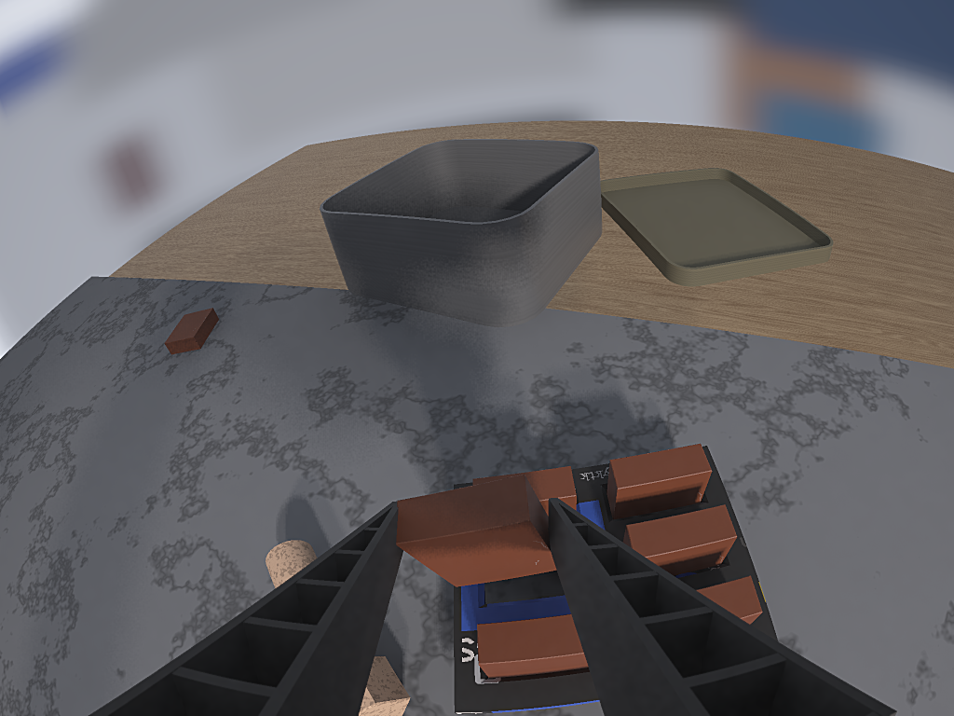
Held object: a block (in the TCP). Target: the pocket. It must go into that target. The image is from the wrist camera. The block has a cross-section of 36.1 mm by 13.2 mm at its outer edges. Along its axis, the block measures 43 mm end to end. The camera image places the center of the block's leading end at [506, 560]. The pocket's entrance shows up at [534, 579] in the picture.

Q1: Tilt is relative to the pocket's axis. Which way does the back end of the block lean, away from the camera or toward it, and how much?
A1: Toward the camera, 5 degrees.
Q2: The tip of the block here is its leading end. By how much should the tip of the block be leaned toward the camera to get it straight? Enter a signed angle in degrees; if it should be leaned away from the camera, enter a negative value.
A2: 5°
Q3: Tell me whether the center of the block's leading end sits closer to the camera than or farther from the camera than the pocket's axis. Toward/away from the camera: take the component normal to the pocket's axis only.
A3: farther
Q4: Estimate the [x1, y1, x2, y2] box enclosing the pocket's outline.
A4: [482, 555, 588, 602]
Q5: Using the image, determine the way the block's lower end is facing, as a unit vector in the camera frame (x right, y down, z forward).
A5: [0.33, 0.64, 0.69]
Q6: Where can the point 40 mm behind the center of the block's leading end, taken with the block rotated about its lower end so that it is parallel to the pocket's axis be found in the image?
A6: [489, 498]
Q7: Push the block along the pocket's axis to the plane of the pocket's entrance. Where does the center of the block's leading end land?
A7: [511, 578]
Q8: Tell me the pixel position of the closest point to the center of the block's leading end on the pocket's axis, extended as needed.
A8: [531, 561]
